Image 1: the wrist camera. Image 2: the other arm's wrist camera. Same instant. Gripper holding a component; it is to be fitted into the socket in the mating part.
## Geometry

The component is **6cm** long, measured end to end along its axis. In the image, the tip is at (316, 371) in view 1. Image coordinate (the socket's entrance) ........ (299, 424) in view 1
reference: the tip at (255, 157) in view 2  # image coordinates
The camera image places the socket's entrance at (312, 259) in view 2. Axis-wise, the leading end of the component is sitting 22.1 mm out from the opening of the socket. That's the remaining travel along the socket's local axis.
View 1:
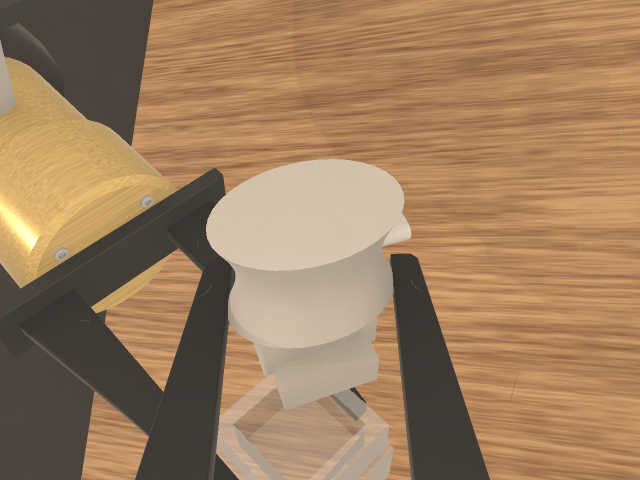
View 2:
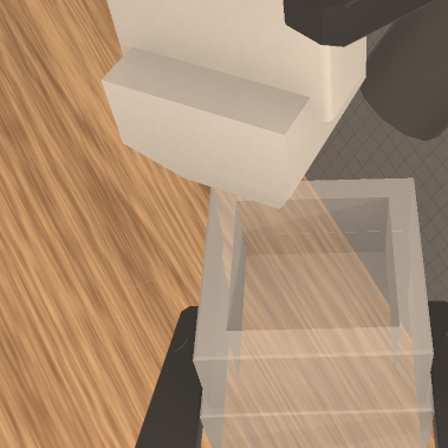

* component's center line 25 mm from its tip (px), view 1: (313, 316)
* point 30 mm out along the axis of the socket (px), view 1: (292, 371)
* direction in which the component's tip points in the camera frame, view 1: [0.03, 0.65, 0.76]
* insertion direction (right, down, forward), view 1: [0.03, 0.65, 0.76]
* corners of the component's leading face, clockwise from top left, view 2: (234, 110), (324, 137), (279, 209), (183, 177)
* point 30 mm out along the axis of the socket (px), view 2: (303, 115)
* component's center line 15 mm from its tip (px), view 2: (242, 66)
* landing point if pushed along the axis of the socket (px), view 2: (269, 256)
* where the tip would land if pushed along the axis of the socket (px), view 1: (319, 409)
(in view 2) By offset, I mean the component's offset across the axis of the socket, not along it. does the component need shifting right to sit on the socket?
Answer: yes
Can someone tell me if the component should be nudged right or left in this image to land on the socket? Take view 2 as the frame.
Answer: It should be nudged right.
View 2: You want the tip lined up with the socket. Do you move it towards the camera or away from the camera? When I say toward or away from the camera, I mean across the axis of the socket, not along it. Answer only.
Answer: towards
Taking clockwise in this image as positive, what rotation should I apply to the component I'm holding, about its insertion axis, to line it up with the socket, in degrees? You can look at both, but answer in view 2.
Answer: -25°
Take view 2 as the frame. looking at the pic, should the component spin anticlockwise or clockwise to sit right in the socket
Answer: anticlockwise
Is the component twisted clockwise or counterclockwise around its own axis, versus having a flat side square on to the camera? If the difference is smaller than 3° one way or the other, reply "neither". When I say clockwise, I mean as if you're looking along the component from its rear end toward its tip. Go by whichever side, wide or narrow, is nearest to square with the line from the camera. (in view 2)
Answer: clockwise
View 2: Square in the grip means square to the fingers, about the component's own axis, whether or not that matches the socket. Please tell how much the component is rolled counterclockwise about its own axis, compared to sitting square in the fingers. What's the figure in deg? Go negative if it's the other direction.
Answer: +19
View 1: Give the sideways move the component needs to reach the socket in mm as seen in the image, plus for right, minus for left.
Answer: -5.9 mm
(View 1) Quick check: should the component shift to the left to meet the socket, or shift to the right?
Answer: It should shift to the left.
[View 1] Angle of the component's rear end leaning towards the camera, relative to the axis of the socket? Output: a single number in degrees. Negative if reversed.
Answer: 0
